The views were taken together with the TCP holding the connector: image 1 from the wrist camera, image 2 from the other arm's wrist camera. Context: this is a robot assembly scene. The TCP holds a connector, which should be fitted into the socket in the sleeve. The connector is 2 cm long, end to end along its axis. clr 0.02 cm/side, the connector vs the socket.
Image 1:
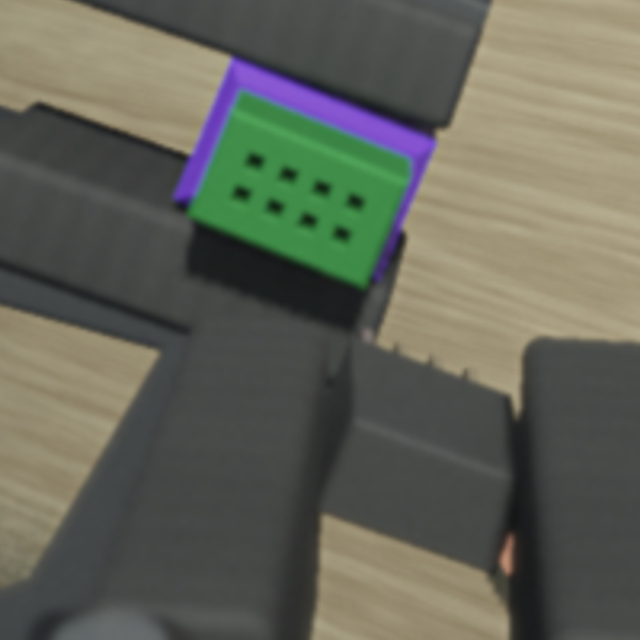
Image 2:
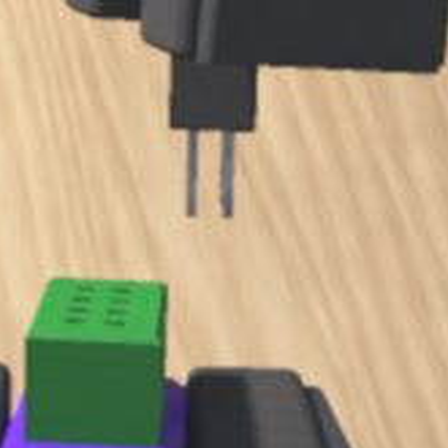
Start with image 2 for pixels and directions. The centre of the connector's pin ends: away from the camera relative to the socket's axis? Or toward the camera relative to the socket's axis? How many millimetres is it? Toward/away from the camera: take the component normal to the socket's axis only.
away, 11 mm

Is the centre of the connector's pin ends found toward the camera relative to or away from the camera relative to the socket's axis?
away

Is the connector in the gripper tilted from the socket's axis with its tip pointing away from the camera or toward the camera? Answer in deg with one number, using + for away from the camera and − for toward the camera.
-3

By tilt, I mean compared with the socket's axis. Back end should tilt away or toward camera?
toward

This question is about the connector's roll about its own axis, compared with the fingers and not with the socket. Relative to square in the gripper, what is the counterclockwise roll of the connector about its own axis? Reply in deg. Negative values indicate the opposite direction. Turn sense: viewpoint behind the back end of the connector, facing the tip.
-19
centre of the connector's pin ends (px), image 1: (410, 370)
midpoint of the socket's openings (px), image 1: (297, 200)
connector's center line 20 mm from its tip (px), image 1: (424, 498)
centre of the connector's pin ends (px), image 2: (208, 207)
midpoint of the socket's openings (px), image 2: (101, 304)
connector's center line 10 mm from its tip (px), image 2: (212, 70)
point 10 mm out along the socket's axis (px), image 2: (104, 155)
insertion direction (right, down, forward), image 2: [-0.02, 0.99, 0.12]
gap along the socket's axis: 4 mm
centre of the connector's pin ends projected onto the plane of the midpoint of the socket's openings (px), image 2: (206, 265)
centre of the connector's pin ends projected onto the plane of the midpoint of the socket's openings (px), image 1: (410, 349)

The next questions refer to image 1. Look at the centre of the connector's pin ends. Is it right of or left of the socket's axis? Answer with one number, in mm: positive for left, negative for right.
-9

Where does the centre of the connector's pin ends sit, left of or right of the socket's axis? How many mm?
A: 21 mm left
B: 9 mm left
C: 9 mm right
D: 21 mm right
C
